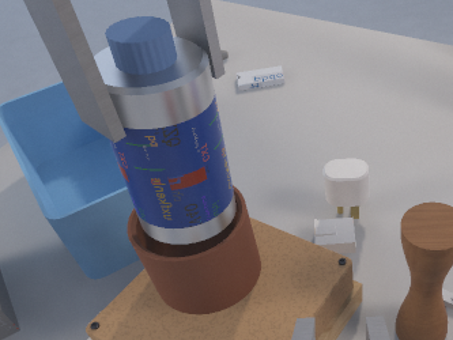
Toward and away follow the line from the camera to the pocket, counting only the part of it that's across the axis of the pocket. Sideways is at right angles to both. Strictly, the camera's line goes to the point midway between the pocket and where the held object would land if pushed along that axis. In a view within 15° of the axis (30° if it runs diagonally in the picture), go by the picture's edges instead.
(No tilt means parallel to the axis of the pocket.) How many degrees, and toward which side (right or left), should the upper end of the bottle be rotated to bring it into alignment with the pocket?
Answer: 4.5° to the left
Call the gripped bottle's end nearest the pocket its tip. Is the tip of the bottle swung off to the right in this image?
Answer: No.
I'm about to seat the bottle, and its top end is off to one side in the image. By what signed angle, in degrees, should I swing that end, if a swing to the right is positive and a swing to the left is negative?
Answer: -4.5°
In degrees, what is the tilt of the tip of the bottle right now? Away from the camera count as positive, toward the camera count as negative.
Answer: -2.1°
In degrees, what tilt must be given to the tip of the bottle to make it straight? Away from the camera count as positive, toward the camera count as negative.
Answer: +2.1°
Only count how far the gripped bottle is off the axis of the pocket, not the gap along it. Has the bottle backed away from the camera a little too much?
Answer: No
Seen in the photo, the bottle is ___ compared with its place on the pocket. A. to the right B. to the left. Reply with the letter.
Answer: A
